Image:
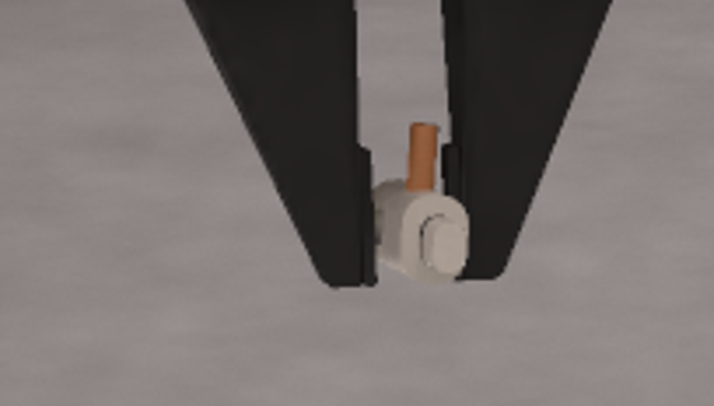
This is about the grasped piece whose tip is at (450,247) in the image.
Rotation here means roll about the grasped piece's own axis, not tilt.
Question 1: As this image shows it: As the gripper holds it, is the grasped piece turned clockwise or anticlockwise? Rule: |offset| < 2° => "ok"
clockwise
